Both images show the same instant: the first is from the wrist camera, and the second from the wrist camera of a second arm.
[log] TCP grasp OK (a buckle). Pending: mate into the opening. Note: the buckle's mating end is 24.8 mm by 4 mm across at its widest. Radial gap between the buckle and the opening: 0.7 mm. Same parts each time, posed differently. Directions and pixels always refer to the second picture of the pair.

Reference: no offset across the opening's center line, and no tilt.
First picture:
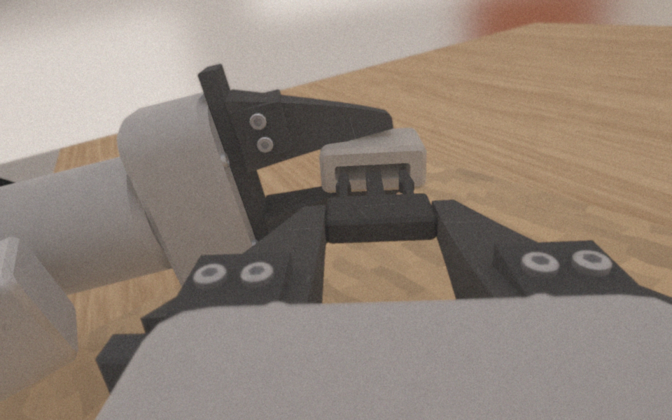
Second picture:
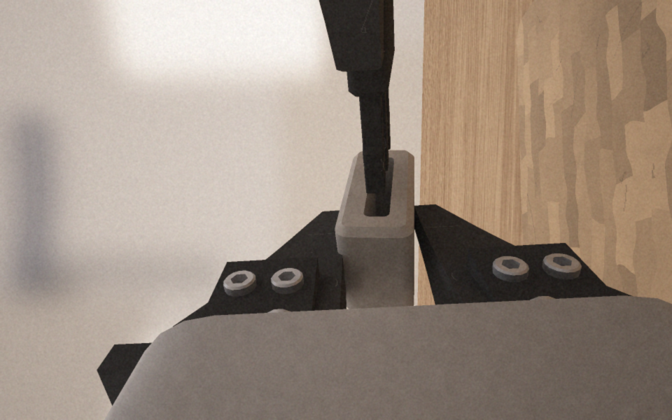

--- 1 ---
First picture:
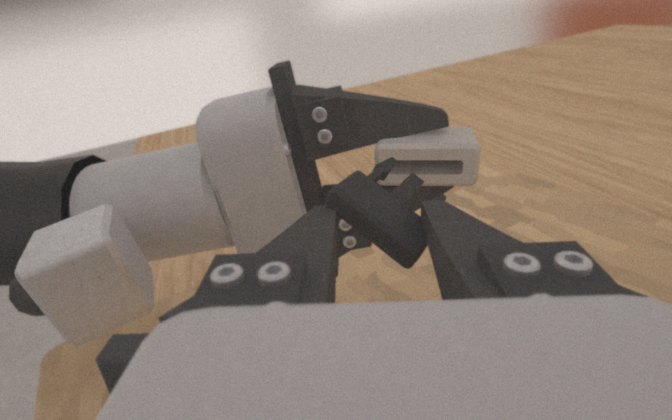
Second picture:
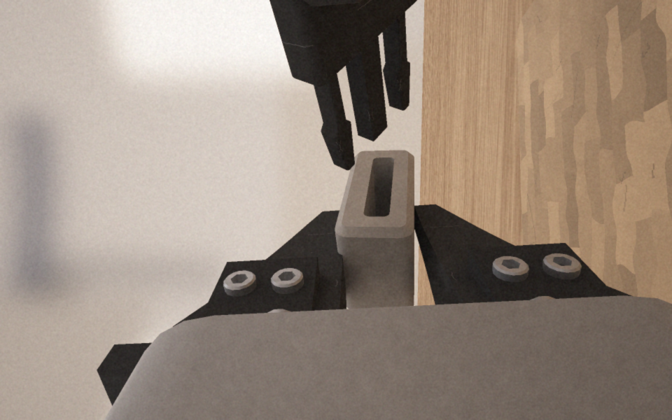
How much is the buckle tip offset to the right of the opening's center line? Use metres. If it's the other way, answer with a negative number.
-0.0010
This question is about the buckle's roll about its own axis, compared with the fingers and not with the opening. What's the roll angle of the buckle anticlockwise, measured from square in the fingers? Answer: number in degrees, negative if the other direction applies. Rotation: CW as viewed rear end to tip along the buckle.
-32
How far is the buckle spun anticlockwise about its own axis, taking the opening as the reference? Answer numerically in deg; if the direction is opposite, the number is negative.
-32
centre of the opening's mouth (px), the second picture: (380, 183)
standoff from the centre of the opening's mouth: 0.0144 m

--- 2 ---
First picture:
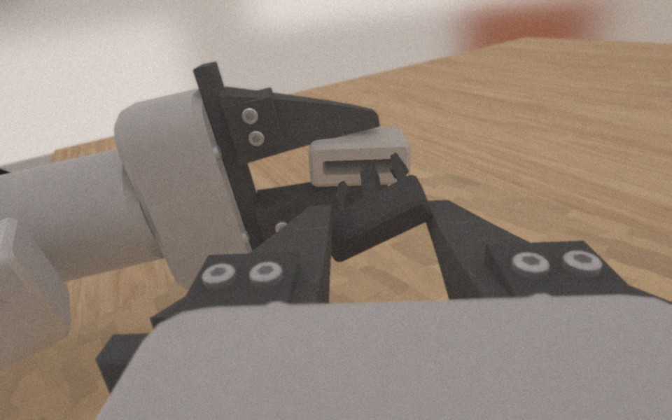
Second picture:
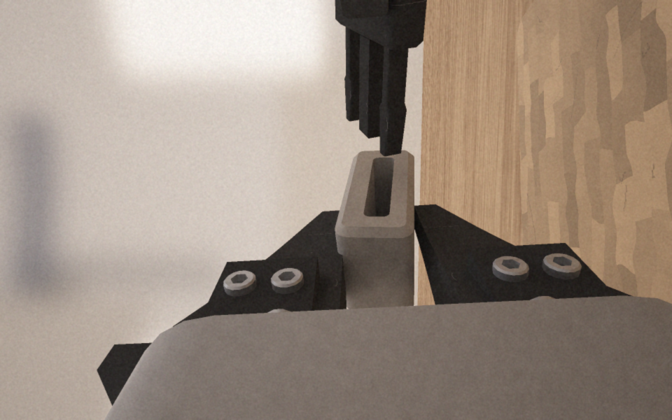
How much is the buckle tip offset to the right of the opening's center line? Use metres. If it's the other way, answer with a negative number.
-0.0014
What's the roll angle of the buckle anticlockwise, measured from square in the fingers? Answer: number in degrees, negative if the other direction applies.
27
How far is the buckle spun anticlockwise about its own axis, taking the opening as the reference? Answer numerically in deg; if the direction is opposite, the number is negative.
28
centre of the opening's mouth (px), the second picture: (380, 183)
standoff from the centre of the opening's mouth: 0.0112 m

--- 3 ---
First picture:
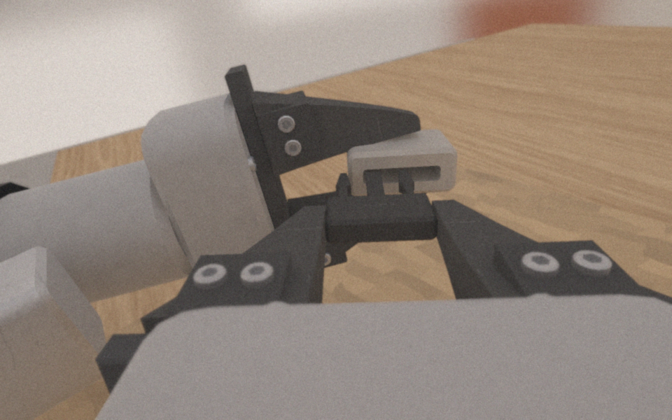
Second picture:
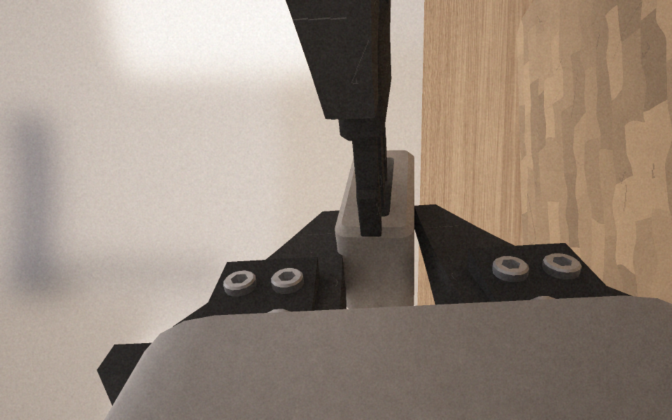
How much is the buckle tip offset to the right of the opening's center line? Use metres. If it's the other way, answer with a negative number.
-0.0014
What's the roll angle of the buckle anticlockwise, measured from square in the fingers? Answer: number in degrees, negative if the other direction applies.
0
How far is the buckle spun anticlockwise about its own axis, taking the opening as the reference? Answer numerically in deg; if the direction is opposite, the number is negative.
0
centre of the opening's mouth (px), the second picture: (380, 183)
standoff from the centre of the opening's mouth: 0.0010 m

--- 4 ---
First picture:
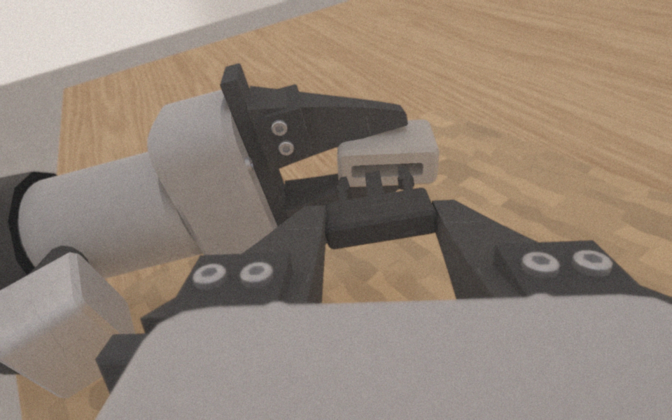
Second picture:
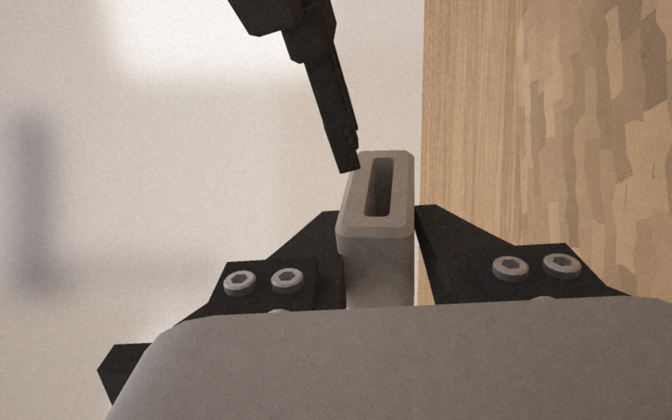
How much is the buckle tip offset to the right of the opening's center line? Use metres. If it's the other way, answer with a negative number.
-0.0061
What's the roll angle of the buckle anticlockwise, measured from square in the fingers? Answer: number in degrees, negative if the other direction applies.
8
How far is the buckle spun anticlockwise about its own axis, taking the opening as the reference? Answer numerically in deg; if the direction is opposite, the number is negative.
8
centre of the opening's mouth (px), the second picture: (380, 183)
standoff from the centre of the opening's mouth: 0.0123 m
